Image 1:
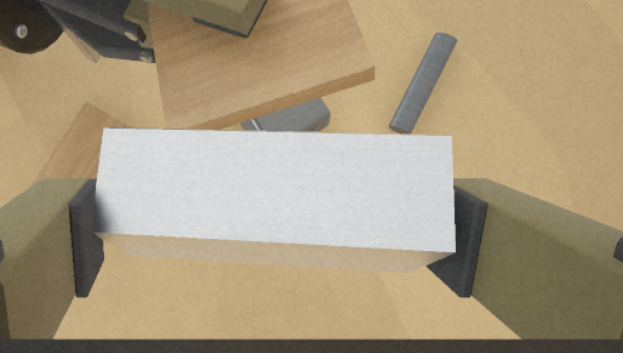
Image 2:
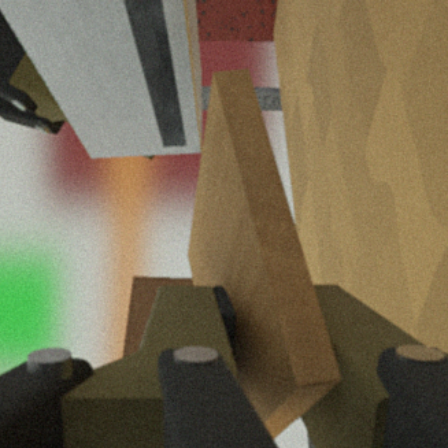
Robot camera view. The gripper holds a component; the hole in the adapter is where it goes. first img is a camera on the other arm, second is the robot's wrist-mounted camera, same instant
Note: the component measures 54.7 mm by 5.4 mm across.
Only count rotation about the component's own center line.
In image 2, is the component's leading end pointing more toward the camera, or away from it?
away
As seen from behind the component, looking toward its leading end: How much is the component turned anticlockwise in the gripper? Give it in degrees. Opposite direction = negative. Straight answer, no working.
-2.7
